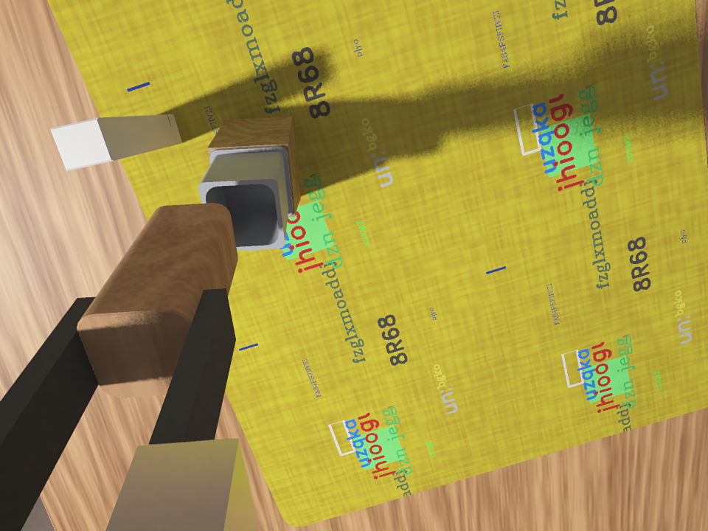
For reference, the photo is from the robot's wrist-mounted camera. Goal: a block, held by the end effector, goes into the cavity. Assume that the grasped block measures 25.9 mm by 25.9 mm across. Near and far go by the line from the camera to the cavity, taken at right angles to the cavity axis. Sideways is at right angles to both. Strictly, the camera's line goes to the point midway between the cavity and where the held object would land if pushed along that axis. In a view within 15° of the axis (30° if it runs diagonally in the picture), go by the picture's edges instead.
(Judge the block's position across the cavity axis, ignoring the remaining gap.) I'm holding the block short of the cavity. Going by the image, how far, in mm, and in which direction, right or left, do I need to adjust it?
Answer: 13 mm, right
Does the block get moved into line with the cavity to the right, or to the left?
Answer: right
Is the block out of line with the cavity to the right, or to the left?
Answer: left
